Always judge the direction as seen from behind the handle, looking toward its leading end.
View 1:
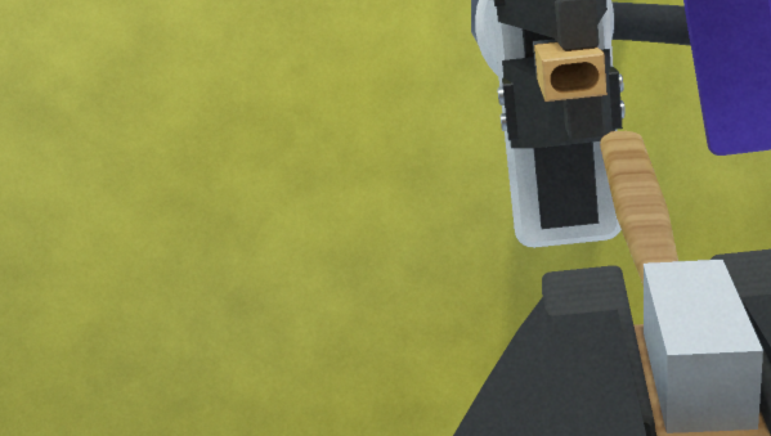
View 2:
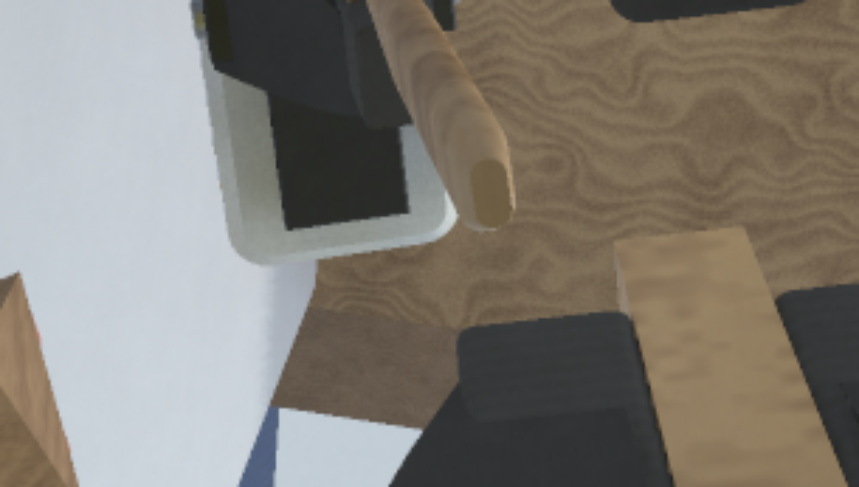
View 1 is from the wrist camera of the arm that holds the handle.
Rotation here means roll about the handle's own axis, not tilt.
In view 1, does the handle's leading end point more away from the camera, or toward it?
Away

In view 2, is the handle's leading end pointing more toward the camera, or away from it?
Toward
